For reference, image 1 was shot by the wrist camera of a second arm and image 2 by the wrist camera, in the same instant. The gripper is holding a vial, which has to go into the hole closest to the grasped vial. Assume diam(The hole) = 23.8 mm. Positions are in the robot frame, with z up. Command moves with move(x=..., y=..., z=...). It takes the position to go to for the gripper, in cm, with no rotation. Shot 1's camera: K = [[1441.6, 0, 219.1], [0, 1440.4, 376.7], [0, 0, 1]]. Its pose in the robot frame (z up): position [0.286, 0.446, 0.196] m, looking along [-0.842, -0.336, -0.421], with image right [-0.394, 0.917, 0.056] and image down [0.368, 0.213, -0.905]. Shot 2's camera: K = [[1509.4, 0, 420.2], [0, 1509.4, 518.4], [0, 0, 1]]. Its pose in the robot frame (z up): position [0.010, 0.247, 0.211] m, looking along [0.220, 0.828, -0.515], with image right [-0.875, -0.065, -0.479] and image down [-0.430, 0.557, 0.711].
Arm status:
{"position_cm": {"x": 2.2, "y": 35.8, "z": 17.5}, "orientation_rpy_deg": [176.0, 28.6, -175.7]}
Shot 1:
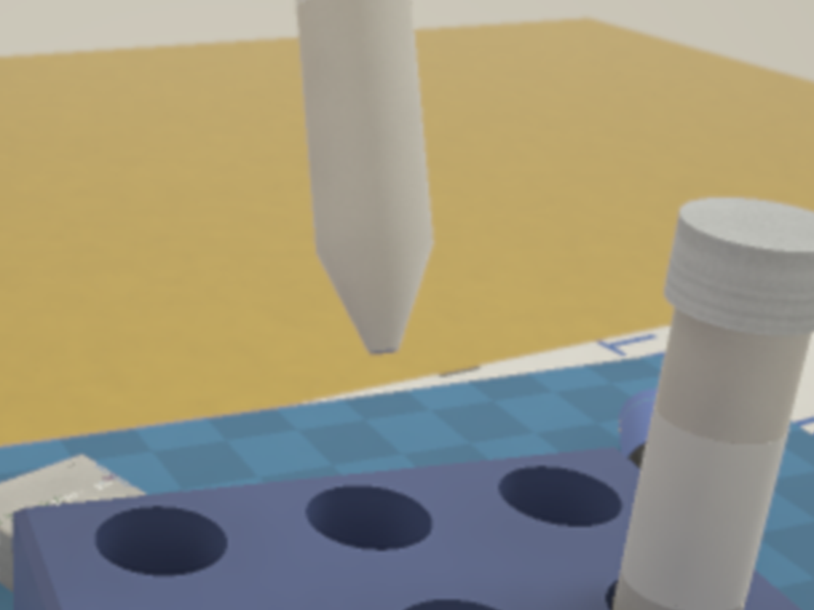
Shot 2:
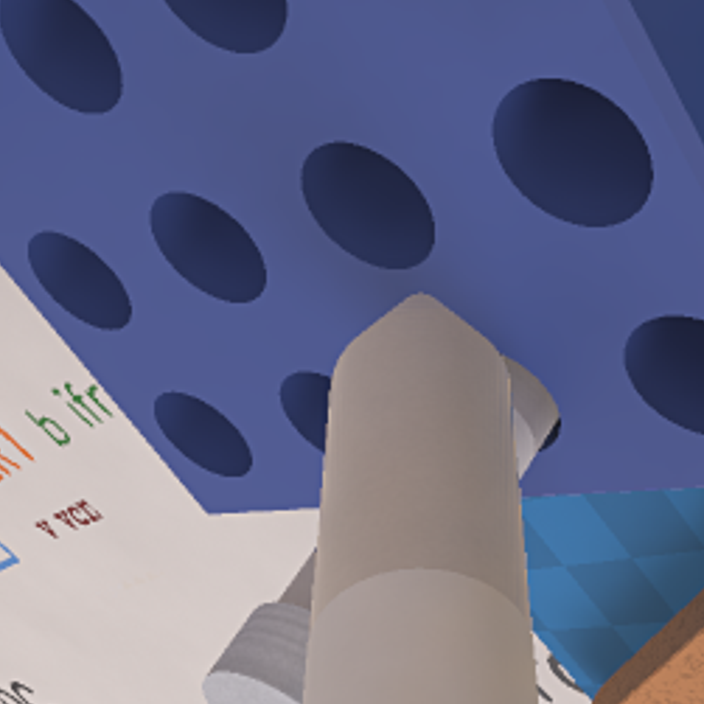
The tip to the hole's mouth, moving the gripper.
move(x=1.8, y=35.8, z=14.0)
